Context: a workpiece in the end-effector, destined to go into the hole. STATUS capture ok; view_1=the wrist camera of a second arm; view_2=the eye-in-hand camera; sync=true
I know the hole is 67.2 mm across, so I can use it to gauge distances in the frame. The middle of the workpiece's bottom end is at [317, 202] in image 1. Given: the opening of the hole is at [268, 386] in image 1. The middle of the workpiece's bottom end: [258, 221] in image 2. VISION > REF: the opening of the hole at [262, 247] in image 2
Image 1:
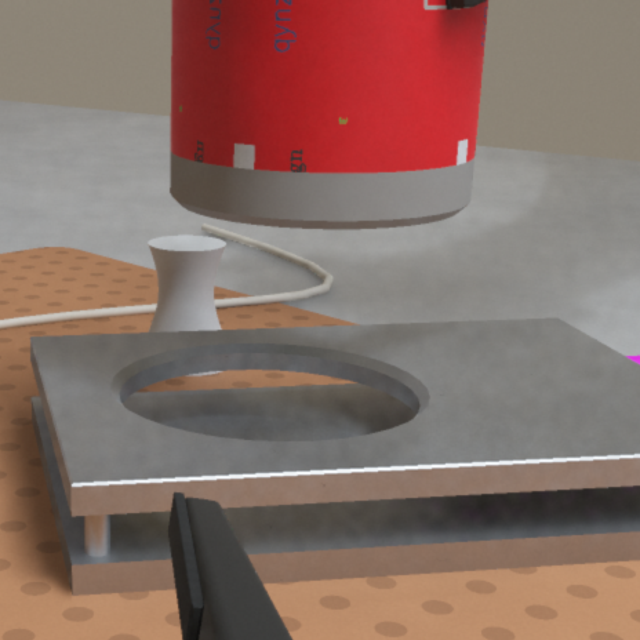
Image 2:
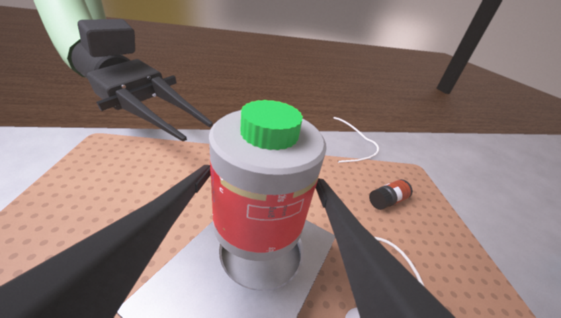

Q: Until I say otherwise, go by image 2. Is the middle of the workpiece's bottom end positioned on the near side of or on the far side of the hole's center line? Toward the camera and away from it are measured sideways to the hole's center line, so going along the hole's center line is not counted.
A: Near side
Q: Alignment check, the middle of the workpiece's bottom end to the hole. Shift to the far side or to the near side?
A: Far side
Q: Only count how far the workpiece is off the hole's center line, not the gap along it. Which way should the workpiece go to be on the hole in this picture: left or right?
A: right
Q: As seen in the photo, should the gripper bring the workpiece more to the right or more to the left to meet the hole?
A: It should bring it more to the right.
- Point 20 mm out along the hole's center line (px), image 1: [271, 300]
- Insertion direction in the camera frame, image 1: [0.00, 0.95, 0.33]
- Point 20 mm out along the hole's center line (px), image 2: [264, 232]
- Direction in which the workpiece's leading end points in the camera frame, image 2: [-0.13, 0.79, 0.59]
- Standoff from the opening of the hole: 42 mm
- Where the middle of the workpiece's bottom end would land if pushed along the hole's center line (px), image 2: [254, 254]
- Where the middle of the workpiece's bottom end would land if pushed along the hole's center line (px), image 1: [308, 387]
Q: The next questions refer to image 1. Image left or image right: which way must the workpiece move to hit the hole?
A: Image left
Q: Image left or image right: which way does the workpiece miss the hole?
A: Image right
